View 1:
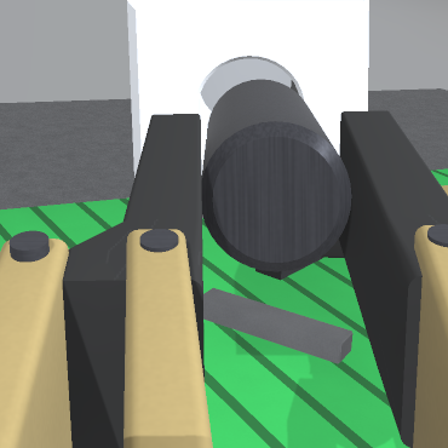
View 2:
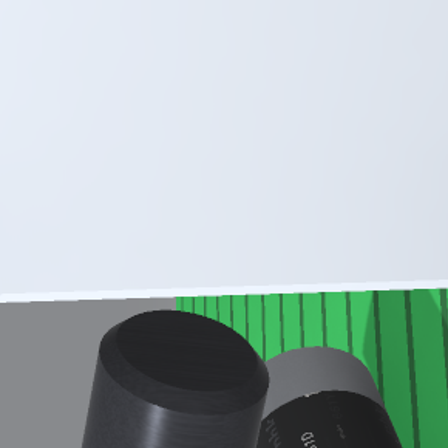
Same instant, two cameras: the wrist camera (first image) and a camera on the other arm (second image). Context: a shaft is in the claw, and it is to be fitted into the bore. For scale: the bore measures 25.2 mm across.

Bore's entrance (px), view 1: (249, 109)
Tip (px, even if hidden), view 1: (260, 131)
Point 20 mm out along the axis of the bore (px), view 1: (253, 137)
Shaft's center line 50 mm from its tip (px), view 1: (272, 182)
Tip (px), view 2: (186, 348)
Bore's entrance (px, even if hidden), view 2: (200, 195)
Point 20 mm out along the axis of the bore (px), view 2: (198, 333)
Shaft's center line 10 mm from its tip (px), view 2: (174, 414)
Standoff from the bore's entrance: 21.3 mm
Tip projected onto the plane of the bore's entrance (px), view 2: (188, 200)
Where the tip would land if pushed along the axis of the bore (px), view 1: (255, 102)

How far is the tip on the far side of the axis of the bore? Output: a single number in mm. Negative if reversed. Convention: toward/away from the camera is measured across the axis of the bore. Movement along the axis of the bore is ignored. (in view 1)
-1.6

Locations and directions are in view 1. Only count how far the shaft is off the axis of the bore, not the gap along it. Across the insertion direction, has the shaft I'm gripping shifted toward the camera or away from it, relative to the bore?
It has shifted toward the camera.

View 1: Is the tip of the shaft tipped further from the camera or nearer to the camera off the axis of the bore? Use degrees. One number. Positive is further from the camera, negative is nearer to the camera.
10

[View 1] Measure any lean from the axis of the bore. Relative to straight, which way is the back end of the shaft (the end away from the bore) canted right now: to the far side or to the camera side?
Camera side
